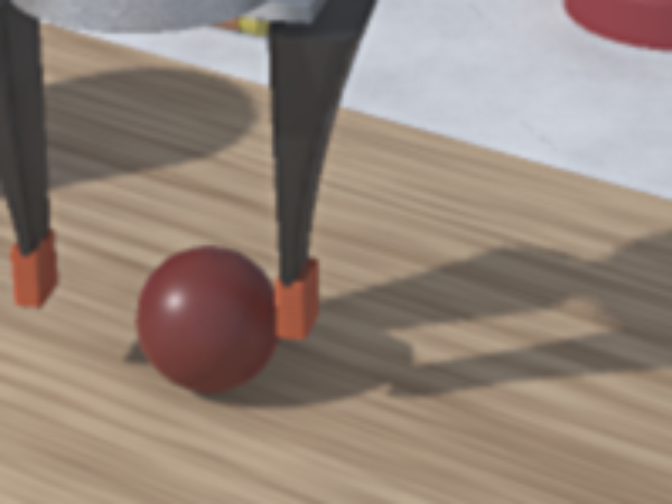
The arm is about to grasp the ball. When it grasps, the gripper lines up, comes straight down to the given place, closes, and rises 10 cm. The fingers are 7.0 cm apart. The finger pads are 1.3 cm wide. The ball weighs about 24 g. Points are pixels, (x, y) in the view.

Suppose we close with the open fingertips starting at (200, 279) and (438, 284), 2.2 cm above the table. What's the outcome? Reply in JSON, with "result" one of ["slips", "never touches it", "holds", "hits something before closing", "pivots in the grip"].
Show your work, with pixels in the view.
Way in: a finger hits the ball at (192, 250).
Answer: {"result": "hits something before closing"}
